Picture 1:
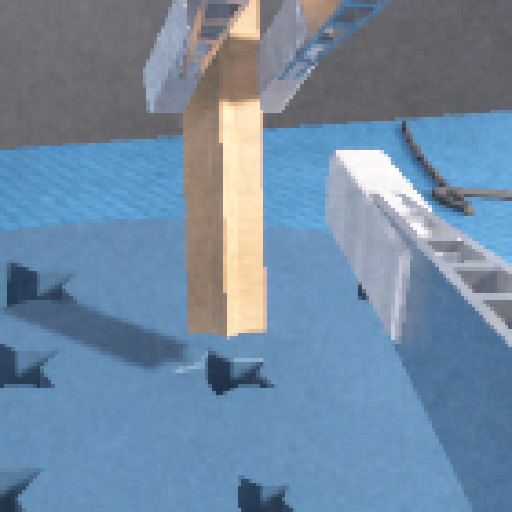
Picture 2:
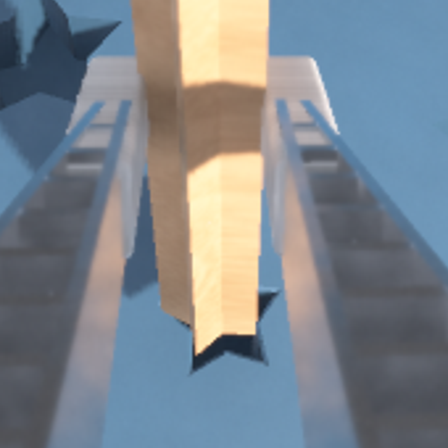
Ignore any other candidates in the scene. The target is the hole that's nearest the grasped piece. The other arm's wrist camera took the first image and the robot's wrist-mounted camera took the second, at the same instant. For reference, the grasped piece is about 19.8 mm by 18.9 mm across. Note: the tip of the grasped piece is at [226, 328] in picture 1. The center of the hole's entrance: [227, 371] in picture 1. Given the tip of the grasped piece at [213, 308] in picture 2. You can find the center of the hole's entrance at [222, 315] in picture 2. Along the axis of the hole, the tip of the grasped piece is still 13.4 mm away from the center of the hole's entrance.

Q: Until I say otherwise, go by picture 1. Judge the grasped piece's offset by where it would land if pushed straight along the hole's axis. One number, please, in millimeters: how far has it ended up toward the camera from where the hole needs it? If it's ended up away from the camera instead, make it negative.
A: +3.1 mm
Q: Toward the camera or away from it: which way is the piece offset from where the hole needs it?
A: Toward
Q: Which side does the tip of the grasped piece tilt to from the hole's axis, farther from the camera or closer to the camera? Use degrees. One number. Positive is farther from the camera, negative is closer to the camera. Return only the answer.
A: -11
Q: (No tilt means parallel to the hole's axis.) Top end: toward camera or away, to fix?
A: toward
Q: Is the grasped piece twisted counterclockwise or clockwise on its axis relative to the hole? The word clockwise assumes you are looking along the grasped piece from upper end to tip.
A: counterclockwise
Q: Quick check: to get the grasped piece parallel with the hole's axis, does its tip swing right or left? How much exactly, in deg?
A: 5° left
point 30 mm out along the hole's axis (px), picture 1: [235, 263]
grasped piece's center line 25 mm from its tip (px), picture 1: [223, 231]
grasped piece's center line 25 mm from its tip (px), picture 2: [211, 240]
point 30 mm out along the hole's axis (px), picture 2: [225, 269]
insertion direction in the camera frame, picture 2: [-0.08, 0.53, 0.84]
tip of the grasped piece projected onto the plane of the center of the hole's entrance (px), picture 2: [212, 327]
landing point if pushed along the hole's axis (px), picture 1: [222, 376]
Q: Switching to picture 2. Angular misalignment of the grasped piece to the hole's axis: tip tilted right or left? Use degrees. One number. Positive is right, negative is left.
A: +2
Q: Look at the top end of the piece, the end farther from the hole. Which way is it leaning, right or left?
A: Left
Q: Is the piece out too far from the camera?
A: No
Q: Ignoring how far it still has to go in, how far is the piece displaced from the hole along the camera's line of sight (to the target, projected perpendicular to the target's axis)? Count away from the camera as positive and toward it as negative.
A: -2.6 mm
